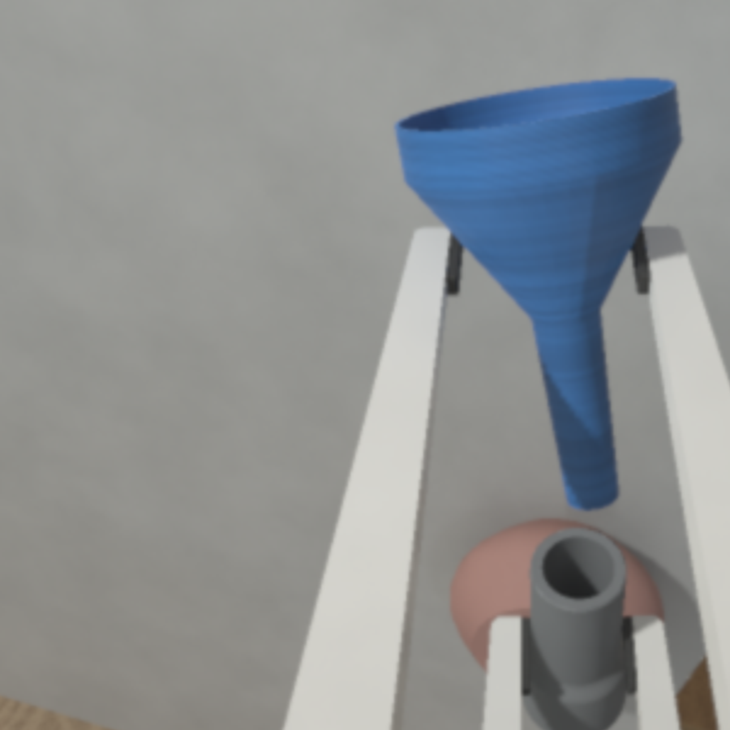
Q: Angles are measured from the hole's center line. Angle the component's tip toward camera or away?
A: away

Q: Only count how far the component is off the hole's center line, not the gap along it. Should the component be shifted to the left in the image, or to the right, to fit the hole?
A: It should be shifted to the left.

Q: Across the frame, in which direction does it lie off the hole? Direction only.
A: right

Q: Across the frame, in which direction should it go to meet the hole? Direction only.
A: left

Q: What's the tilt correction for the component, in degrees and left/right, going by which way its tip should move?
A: 10° left
